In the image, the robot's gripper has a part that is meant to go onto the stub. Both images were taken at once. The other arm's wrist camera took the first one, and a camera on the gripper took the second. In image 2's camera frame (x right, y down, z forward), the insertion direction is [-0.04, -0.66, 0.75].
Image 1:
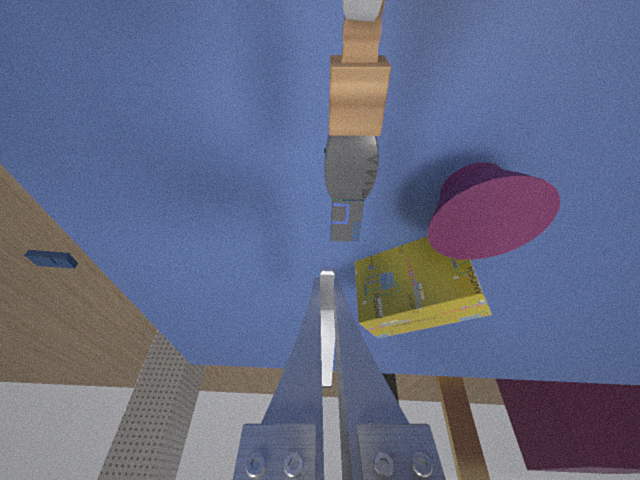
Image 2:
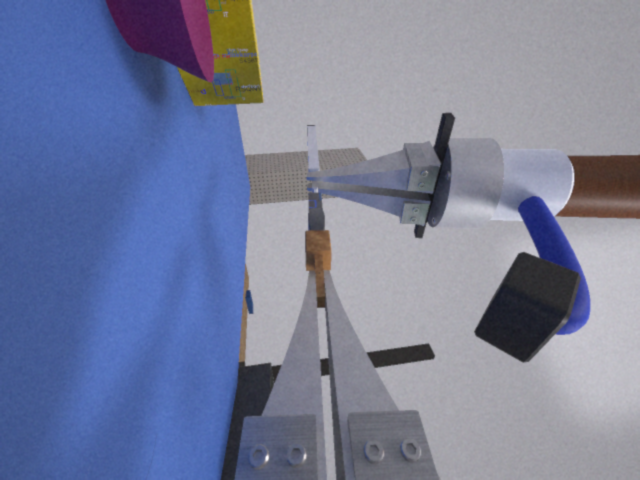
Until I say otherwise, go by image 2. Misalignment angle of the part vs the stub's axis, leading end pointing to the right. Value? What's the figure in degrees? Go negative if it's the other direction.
0

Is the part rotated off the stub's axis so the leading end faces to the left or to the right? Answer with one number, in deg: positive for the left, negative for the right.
0

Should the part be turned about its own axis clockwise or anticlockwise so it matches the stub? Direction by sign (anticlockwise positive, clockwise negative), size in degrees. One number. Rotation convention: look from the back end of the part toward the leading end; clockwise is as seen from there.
0

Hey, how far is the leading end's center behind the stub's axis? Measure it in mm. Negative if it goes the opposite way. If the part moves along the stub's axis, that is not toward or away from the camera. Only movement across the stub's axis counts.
-6
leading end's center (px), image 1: (344, 234)
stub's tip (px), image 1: (327, 269)
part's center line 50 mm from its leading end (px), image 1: (356, 86)
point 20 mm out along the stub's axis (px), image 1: (328, 233)
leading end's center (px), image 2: (314, 199)
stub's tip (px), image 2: (315, 191)
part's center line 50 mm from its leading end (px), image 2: (317, 253)
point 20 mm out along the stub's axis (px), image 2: (316, 208)
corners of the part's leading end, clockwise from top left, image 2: (308, 192), (321, 192), (321, 206), (308, 206)
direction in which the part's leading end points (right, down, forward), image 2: [-0.04, -0.66, 0.75]
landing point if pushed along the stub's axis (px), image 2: (313, 184)
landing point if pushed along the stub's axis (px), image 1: (341, 268)
